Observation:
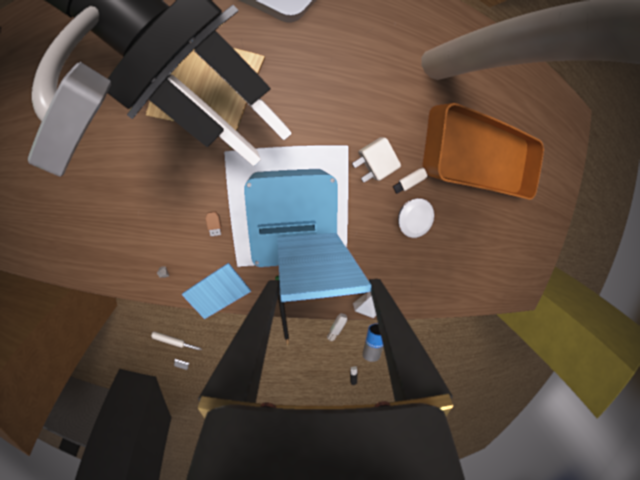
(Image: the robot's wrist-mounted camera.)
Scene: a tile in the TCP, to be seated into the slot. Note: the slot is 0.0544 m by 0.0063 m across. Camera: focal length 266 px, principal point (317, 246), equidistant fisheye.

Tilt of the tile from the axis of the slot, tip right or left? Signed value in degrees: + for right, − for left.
0
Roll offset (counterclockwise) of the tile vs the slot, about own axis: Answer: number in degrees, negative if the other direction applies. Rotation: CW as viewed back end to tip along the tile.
+1
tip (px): (307, 237)
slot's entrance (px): (287, 229)
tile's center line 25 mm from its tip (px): (311, 248)
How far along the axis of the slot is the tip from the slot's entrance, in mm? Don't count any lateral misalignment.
Can't tell exactly from this far: probably 12 to 39 mm. A closer look would settle it.
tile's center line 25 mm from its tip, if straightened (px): (311, 248)
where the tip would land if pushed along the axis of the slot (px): (304, 228)
